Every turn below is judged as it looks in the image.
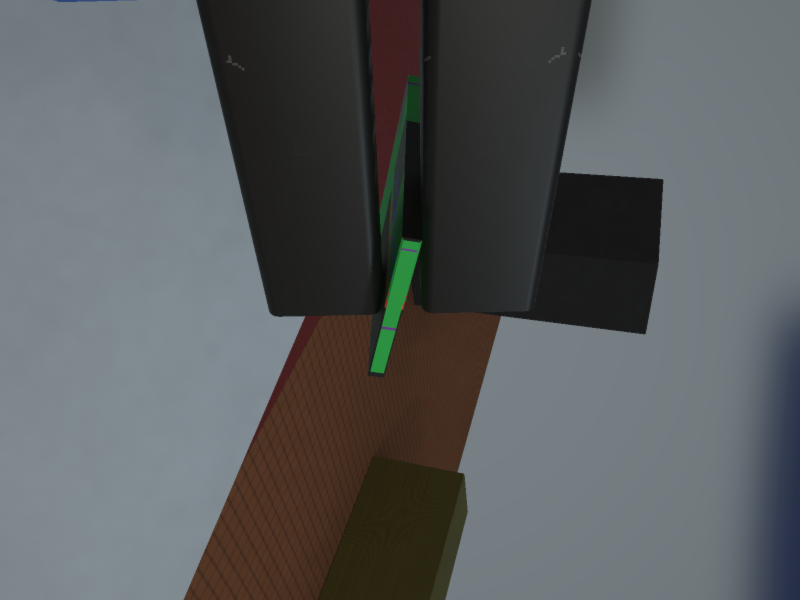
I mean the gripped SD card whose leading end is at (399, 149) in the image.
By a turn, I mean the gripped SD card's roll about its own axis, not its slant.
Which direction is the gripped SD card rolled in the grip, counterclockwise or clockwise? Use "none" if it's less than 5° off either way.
clockwise
